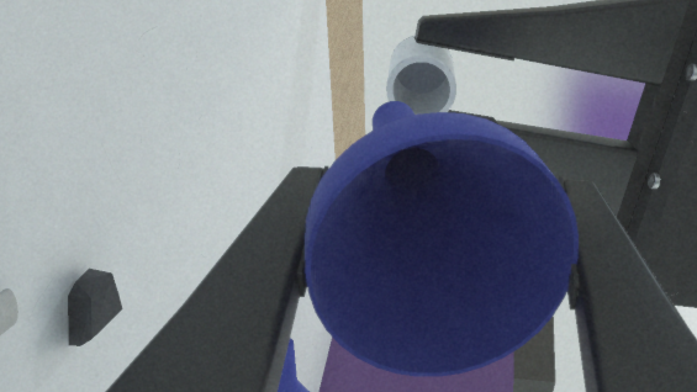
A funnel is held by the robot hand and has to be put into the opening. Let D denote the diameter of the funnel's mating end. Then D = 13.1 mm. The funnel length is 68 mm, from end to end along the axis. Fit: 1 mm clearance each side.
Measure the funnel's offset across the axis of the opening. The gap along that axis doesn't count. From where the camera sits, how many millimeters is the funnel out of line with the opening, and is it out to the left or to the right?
6.5 mm, to the left

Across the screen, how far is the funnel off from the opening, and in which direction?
6.5 mm to the left

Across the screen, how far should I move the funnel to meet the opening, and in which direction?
6.5 mm to the right

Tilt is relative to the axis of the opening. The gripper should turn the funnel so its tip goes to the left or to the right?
So the tip goes to the right.

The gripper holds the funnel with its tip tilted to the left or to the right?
The tip is tilted to the left.

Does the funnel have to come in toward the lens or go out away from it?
in
